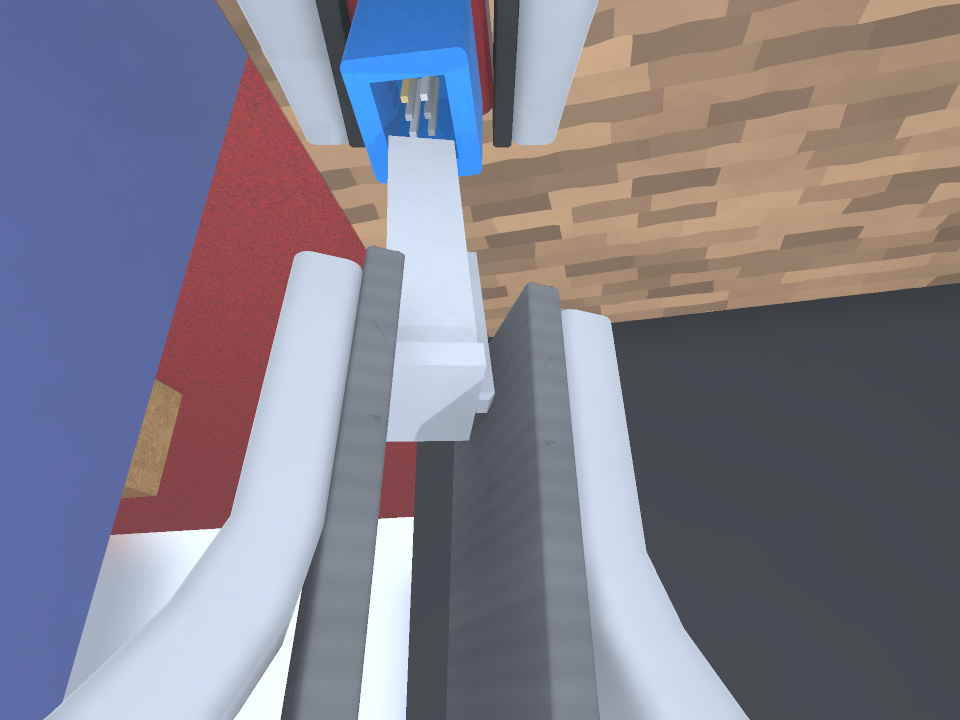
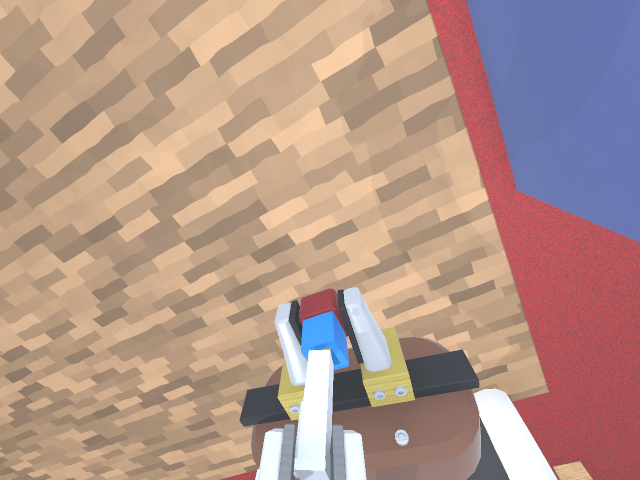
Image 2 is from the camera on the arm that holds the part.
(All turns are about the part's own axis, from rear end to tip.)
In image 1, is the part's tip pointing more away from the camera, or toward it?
Away
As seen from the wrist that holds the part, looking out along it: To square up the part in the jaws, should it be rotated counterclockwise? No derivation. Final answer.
No
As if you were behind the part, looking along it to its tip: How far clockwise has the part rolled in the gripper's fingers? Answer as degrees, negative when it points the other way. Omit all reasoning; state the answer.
-11
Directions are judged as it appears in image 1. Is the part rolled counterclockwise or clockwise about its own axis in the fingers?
Counterclockwise
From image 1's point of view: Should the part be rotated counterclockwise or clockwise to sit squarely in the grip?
Clockwise
